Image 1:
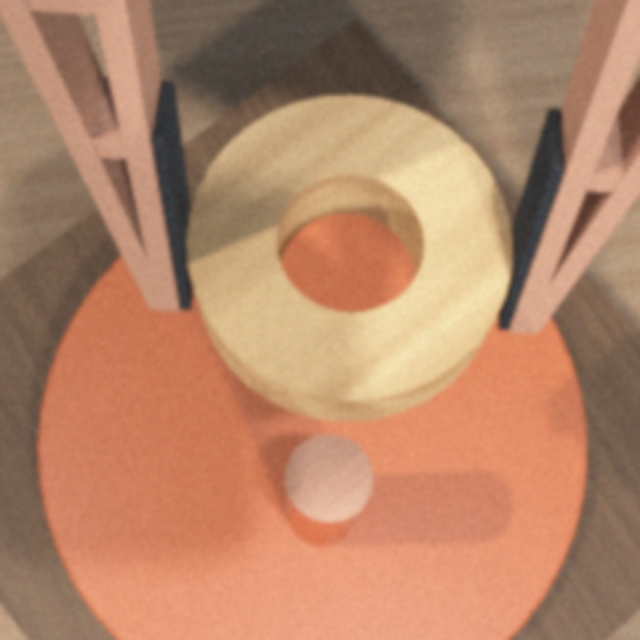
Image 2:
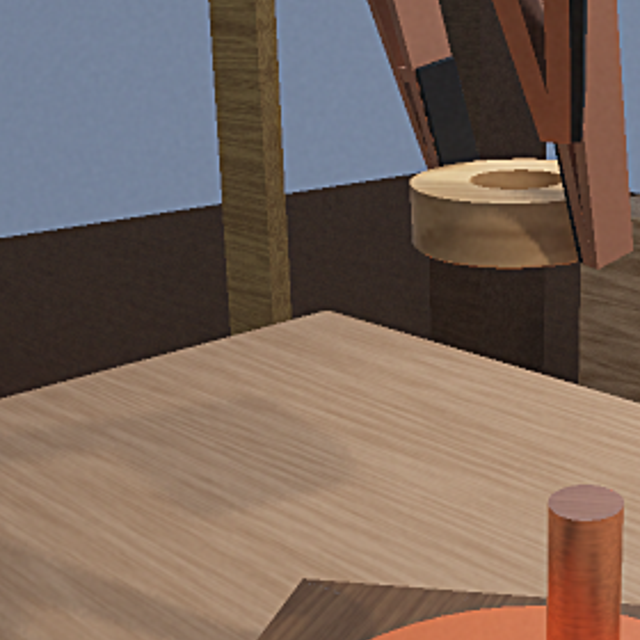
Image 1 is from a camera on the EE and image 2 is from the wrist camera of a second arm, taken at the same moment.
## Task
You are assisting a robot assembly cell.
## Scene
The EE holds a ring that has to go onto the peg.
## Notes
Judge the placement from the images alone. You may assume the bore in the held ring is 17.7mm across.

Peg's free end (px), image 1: (329, 477)
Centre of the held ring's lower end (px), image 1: (347, 277)
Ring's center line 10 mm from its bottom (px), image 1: (350, 246)
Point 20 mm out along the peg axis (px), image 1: (333, 460)
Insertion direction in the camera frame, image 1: [-0.06, 0.19, 0.98]
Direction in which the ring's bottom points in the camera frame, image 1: [-0.05, 0.23, 0.97]
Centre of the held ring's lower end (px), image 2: (519, 238)
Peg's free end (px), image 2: (586, 502)
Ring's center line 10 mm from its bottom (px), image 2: (518, 186)
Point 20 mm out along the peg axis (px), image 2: (587, 413)
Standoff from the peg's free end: 60 mm
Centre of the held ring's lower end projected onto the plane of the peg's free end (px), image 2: (518, 529)
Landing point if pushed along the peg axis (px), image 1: (331, 382)
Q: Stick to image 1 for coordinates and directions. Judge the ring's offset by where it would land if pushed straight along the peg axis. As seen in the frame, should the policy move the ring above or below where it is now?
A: Below
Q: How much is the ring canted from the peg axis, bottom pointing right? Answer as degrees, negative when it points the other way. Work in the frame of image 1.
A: 0.7
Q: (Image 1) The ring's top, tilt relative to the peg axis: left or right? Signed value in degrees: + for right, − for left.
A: -0.7
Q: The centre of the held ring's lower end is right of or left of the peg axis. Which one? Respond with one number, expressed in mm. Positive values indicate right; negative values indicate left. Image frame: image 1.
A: 0
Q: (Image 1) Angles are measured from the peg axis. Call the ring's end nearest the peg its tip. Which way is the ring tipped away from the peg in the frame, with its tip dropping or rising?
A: dropping
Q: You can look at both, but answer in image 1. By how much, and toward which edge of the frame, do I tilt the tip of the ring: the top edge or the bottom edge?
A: 2.3° toward the top edge
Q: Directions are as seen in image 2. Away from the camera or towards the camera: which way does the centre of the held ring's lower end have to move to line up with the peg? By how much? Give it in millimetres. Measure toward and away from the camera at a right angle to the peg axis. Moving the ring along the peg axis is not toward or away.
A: 11 mm away
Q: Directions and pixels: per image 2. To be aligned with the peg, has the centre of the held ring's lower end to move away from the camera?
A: Yes
